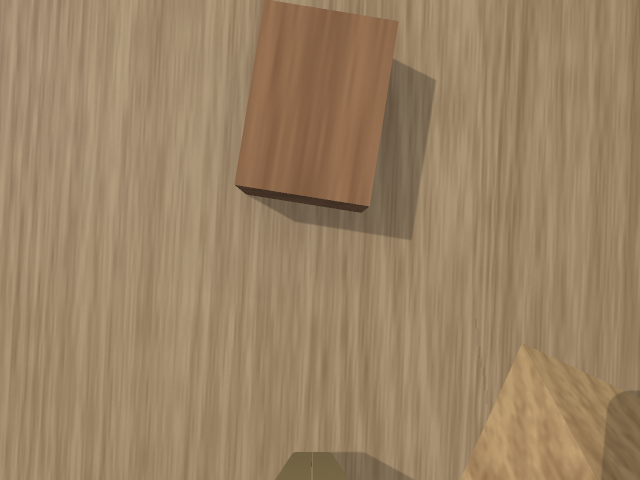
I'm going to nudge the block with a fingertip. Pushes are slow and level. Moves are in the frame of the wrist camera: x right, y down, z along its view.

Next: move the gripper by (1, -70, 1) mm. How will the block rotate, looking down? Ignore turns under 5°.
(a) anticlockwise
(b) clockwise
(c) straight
c
